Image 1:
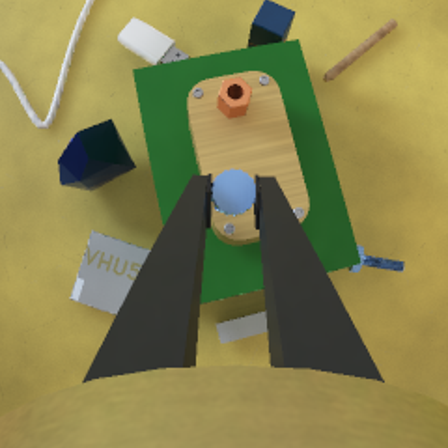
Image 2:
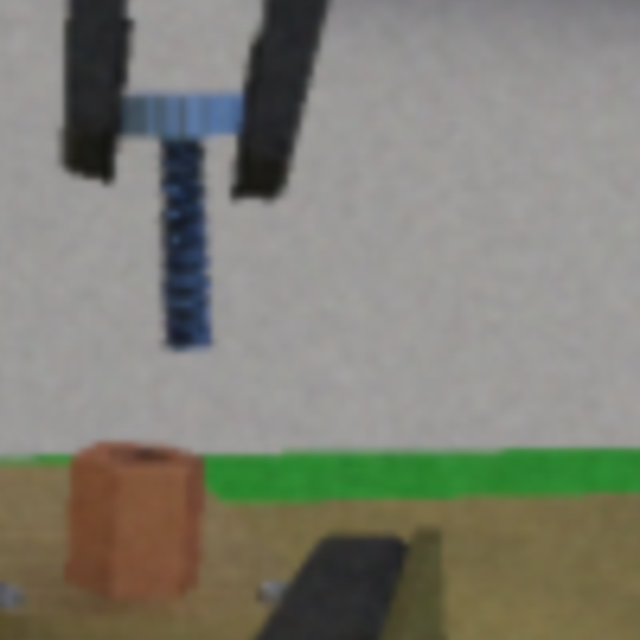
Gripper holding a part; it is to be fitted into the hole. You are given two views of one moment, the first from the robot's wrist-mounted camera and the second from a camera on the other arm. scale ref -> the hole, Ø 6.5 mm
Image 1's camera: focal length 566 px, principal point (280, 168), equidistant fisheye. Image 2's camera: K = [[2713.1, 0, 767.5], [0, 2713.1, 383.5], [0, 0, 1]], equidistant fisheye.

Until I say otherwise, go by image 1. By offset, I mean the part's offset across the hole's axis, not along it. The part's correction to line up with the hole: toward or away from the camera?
Away

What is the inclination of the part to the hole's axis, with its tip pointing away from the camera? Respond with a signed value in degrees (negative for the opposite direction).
1

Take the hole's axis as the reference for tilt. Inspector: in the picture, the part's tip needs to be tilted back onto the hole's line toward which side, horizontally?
Right

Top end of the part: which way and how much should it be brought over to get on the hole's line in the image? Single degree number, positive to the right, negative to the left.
-6°
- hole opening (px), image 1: (235, 91)
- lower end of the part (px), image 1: (221, 204)
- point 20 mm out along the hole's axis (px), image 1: (238, 71)
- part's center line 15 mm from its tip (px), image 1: (227, 198)
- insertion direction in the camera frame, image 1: [-0.14, 0.24, 0.96]
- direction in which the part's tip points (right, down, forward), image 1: [-0.24, 0.21, 0.95]
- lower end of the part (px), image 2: (187, 347)
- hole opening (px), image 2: (139, 454)
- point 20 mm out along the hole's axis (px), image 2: (152, 251)
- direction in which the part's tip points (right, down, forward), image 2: [0.01, 0.99, 0.14]
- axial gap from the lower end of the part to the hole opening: 3.6 mm
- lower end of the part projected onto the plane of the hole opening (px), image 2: (185, 378)
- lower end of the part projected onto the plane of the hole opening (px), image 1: (221, 206)

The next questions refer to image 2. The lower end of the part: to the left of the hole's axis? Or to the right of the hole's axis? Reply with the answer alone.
right

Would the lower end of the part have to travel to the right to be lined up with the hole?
no
